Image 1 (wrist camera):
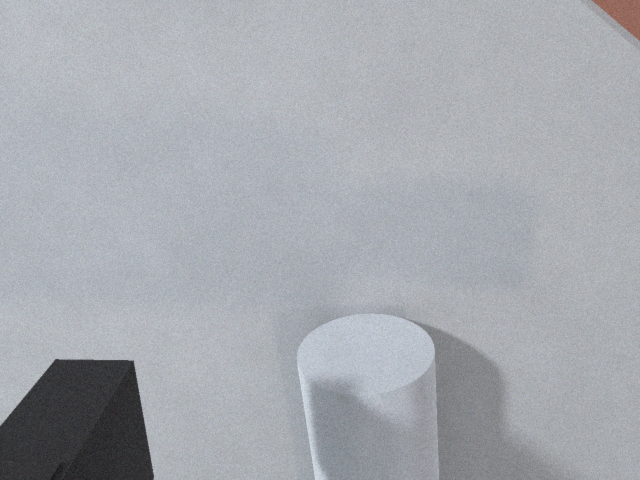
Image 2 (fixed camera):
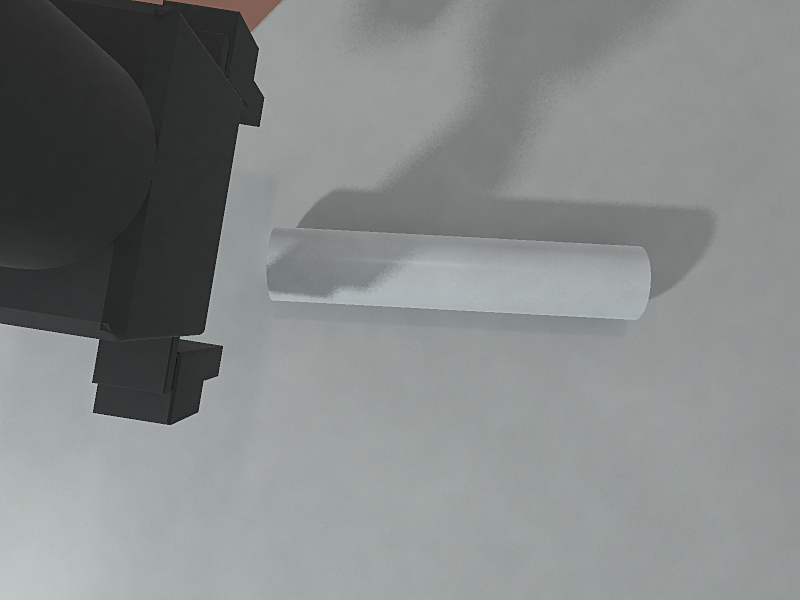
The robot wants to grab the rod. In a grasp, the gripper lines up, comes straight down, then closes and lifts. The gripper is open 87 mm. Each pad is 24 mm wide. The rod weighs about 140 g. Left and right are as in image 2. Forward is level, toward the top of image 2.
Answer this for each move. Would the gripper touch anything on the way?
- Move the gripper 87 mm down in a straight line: Yes
